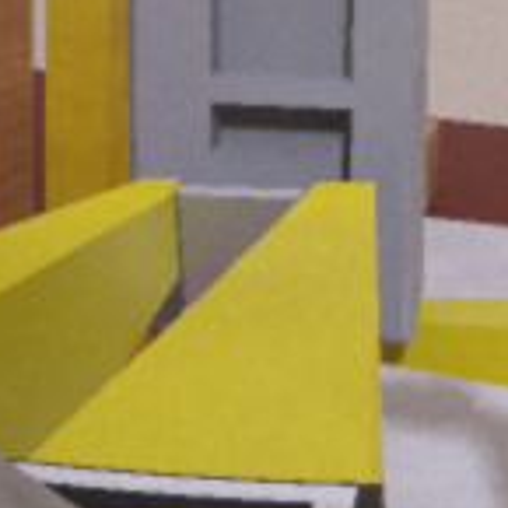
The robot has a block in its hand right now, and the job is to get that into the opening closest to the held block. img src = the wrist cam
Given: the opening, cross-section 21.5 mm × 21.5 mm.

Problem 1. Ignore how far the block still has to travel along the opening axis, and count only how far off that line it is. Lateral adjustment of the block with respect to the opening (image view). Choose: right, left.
Left
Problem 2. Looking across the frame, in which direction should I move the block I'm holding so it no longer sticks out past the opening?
To the left.
